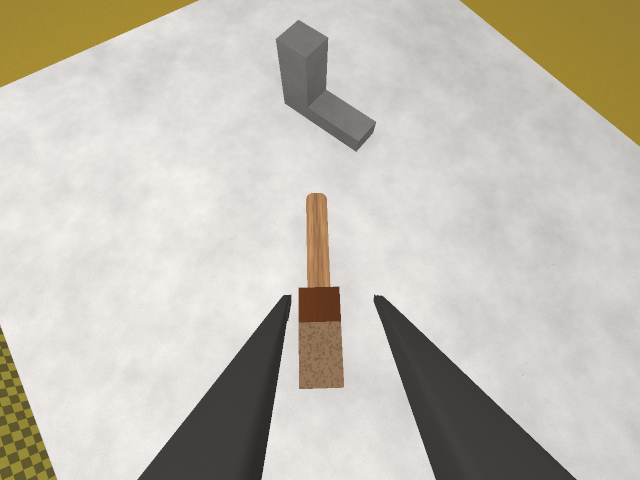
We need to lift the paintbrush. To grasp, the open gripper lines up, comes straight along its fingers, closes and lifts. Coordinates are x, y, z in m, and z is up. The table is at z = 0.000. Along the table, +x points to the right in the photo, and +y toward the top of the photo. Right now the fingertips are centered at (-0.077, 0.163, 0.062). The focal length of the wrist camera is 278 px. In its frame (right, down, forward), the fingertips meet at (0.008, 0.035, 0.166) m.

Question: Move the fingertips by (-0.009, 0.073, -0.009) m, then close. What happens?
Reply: The fingers miss it, and close on air.
